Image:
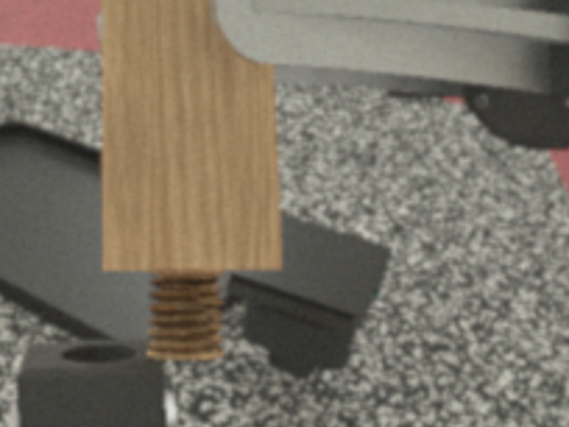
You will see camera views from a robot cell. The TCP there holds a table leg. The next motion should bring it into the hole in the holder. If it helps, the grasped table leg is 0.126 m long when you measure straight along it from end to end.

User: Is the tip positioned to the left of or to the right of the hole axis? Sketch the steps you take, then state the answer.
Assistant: Tip at (185, 355), hole at (98, 353)
Gap along the axis ≈ 1.4 mm
Pushed straight in, it lands at (185, 362)
Its miss has a component of 87.2 px right
Scale that way ≈ 4.82 px/mm
Offset = 87.2 / 4.82 = 18.1 mm
=> right
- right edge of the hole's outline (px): (137, 352)
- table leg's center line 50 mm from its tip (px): (182, 106)
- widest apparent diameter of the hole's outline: 77 px
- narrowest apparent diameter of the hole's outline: 19 px
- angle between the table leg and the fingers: 82°
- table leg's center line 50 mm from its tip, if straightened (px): (180, 103)
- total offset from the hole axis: 20.2 mm
